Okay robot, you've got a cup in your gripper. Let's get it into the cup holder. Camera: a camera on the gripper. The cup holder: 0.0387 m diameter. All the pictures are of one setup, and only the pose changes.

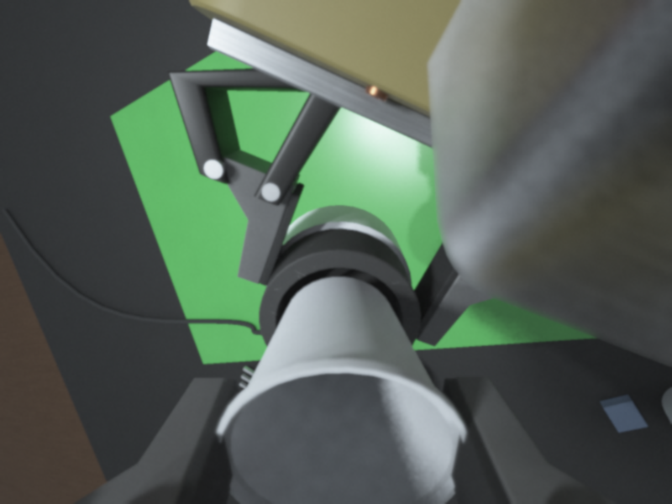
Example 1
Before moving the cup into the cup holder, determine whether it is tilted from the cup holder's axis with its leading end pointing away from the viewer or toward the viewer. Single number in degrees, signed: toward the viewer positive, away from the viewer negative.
0

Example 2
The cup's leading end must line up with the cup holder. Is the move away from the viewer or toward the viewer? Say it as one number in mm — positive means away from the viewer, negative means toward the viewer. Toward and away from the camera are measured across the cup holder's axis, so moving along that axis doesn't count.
0.0

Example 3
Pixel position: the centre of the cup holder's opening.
[339, 324]

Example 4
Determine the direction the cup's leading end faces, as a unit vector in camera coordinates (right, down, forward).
[0.02, -0.41, 0.91]

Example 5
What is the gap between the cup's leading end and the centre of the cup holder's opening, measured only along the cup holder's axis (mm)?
0.2 mm

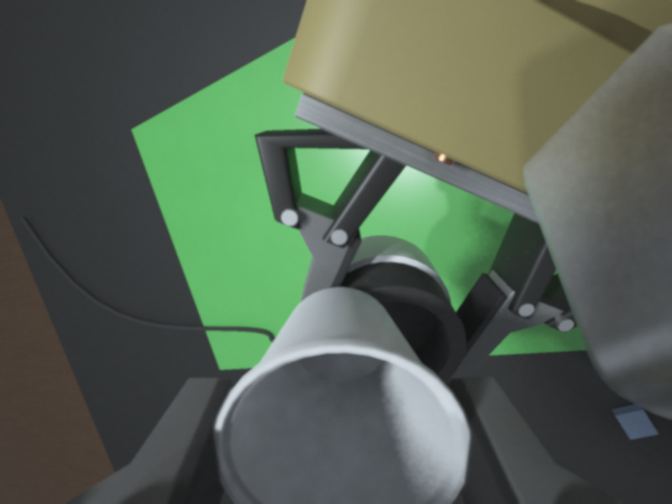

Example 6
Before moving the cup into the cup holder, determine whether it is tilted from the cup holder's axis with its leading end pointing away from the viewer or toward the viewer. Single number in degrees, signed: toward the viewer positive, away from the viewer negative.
-8

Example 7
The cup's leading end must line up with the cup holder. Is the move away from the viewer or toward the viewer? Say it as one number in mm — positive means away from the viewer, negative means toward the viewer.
+12.2

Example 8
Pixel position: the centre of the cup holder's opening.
[391, 351]

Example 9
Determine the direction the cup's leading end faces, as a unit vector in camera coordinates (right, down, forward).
[0.02, -0.28, 0.96]

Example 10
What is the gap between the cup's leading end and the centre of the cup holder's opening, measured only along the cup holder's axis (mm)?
5.4 mm

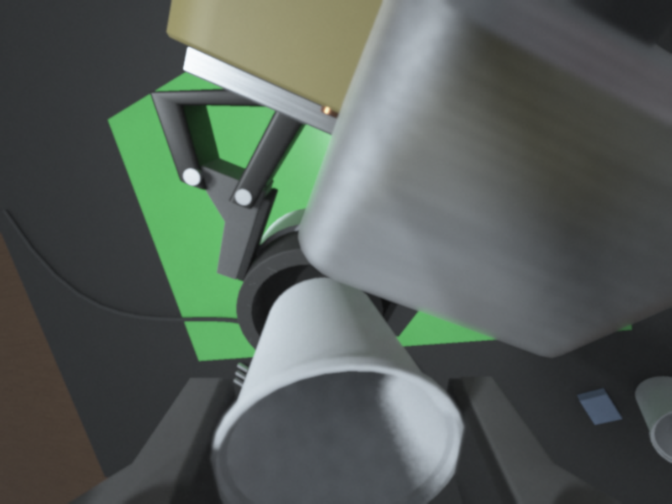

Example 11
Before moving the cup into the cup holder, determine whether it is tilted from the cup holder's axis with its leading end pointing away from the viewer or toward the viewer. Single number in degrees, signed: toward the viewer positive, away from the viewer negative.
-1

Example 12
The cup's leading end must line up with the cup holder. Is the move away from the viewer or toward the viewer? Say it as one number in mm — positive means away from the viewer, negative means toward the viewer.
+3.9

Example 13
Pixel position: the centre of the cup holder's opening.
[309, 316]

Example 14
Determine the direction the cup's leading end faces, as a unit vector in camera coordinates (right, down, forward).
[-0.10, -0.40, 0.91]

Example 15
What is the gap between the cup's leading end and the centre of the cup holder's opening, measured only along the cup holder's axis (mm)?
9.9 mm

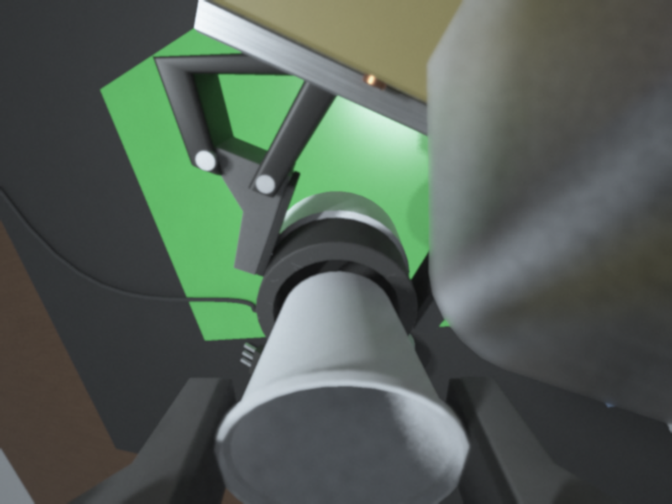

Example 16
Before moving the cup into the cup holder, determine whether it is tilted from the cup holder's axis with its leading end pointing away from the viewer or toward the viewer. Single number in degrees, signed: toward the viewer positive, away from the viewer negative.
0

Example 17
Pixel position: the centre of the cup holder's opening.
[336, 314]

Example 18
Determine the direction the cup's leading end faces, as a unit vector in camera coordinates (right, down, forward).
[0.00, -0.48, 0.88]

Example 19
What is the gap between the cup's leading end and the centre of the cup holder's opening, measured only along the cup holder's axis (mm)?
1.8 mm

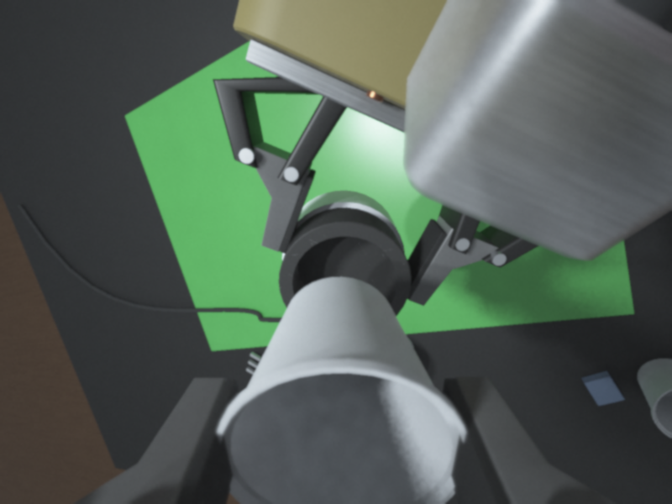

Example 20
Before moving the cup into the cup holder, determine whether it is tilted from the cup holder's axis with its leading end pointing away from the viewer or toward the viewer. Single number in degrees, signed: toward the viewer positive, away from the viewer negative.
0

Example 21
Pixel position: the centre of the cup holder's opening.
[344, 285]

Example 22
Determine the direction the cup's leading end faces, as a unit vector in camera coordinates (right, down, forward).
[0.02, -0.41, 0.91]

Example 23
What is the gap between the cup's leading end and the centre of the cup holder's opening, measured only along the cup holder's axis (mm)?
24.4 mm

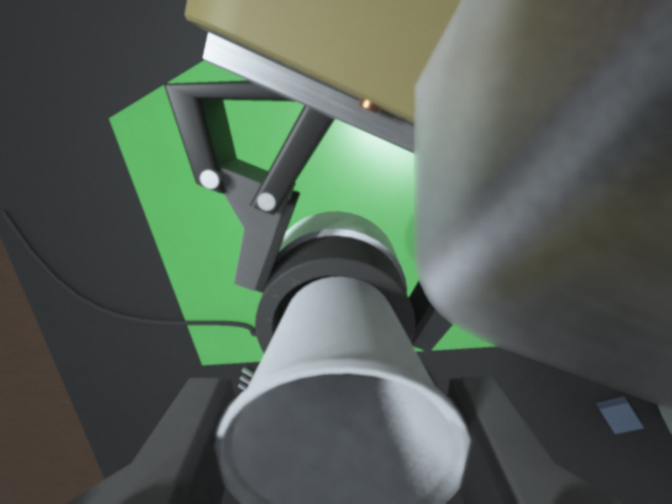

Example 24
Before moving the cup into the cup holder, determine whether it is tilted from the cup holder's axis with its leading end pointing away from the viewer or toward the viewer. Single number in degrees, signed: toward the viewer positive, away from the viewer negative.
0

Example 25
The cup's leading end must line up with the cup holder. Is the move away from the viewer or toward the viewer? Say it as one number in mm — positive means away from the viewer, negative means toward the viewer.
+2.5

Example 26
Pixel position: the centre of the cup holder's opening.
[334, 331]

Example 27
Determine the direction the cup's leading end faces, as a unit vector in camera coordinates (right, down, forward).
[0.01, -0.41, 0.91]

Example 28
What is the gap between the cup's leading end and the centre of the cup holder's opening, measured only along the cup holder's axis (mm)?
0.2 mm
